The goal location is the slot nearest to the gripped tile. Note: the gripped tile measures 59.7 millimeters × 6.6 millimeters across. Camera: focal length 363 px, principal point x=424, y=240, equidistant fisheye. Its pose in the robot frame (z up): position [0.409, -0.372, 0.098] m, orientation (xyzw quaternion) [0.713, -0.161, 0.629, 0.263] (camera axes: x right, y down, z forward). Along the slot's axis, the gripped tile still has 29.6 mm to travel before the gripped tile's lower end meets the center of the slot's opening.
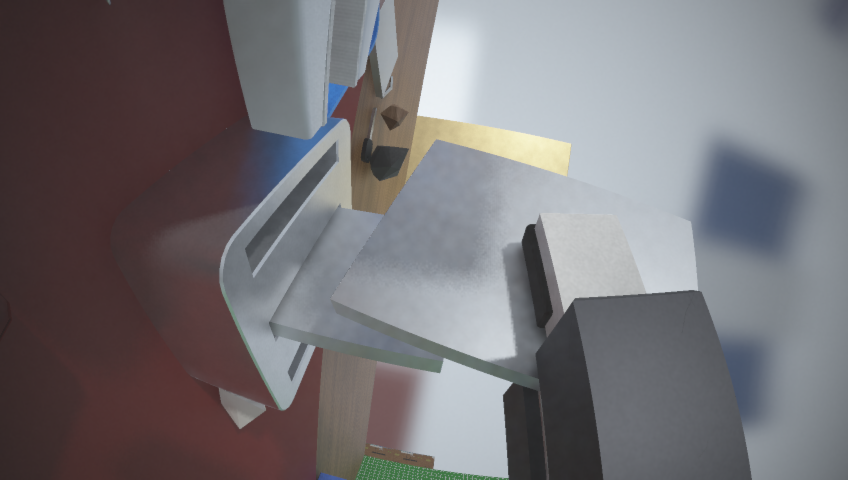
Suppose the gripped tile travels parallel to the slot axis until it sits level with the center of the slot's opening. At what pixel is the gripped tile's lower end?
x=289, y=195
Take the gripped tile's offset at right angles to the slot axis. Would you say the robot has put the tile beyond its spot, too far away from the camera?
No
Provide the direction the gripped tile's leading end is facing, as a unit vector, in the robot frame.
[0.23, 0.01, -0.97]
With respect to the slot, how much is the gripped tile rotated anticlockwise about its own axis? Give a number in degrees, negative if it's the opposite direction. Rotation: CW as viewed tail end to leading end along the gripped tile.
13.3
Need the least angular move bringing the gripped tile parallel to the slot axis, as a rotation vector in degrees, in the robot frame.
[-1, 13, 0]
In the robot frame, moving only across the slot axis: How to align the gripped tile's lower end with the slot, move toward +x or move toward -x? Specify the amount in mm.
+x, 8 mm
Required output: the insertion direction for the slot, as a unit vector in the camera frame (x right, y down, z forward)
[-0.98, -0.17, 0.07]
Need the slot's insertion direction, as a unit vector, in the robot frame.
[0.00, 0.00, -1.00]
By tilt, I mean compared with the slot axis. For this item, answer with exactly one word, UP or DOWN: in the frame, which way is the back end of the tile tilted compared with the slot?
DOWN
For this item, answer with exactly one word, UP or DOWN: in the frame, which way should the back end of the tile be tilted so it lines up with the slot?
UP
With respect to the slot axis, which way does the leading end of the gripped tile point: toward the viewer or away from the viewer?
Away
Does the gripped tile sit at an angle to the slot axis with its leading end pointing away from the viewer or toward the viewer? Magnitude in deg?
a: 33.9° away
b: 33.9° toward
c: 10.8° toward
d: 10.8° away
d
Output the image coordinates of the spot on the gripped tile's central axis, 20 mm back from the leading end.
x=466, y=235
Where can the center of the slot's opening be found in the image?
x=301, y=194
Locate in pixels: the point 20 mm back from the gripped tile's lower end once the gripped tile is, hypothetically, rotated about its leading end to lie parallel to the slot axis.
x=469, y=225
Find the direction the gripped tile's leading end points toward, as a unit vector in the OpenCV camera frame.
[-0.92, -0.31, 0.24]
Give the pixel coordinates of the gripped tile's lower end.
x=392, y=212
